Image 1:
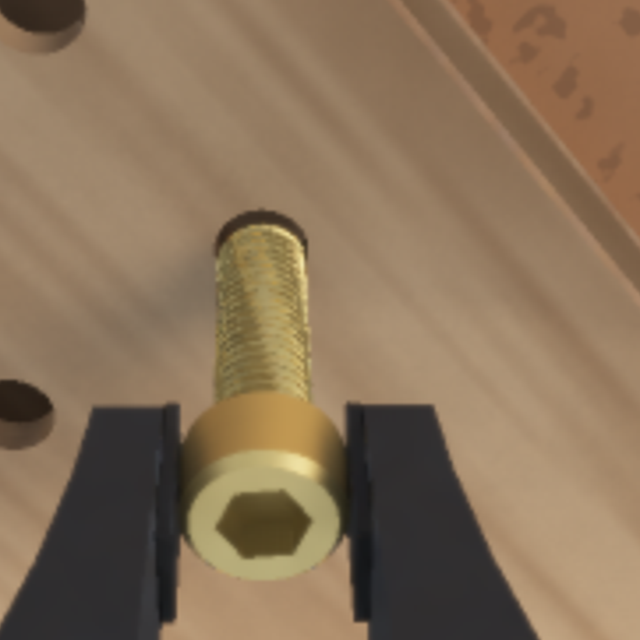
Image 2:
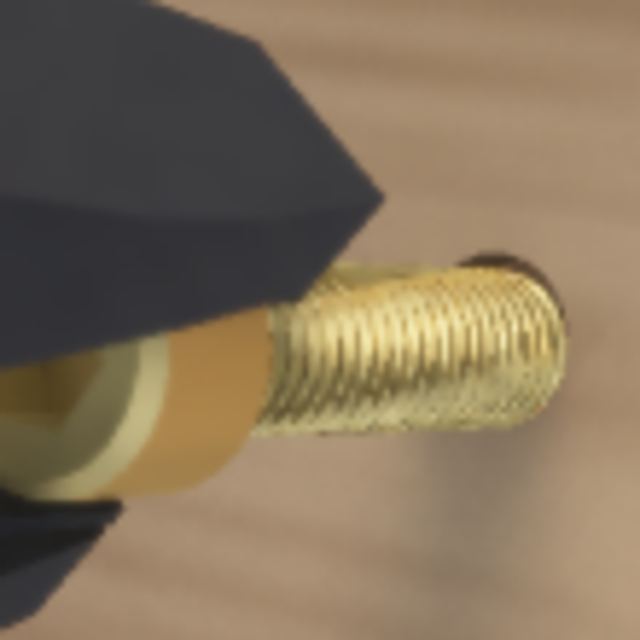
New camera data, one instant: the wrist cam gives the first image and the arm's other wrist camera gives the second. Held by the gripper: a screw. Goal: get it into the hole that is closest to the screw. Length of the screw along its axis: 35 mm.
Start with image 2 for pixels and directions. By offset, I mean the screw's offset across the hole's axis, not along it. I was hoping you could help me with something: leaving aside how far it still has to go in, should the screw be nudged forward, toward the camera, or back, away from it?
back

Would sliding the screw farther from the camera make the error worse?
No

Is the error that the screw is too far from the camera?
No
